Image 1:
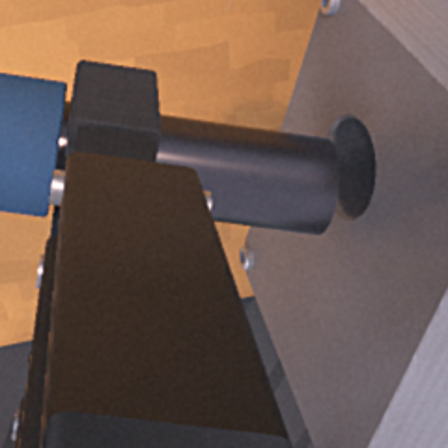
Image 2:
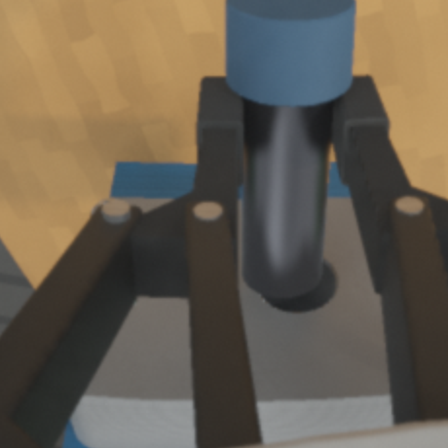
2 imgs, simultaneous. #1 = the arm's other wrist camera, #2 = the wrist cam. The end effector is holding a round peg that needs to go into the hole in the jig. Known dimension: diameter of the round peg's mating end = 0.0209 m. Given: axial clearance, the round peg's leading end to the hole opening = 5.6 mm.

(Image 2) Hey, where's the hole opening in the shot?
[296, 280]
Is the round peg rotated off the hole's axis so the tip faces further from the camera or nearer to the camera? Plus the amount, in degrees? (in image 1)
7 deg nearer
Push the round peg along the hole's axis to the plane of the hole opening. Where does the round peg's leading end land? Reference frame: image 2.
[280, 285]
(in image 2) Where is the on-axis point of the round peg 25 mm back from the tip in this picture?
[284, 195]
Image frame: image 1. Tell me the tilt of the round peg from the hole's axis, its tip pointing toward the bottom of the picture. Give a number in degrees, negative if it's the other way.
5
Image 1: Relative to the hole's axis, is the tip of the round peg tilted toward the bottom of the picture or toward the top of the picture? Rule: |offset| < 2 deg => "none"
down
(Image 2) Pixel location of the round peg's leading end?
[281, 272]
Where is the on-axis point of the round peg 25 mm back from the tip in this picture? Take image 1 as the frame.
[207, 170]
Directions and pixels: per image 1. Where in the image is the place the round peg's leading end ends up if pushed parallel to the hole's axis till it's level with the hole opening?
[344, 186]
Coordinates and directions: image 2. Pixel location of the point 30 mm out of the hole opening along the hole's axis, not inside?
[303, 202]
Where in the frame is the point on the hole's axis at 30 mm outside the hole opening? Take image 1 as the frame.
[215, 160]
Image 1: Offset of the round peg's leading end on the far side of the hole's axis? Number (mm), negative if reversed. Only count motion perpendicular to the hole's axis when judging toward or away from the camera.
1
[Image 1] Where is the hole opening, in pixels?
[347, 166]
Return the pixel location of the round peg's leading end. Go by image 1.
[320, 185]
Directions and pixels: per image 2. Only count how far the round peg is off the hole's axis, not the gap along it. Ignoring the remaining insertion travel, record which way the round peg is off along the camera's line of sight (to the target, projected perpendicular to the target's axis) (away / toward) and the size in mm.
Toward, 2 mm
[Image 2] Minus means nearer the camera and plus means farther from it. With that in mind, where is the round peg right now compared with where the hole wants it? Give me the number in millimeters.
-2 mm
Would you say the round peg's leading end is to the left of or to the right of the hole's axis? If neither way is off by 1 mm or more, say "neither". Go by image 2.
left
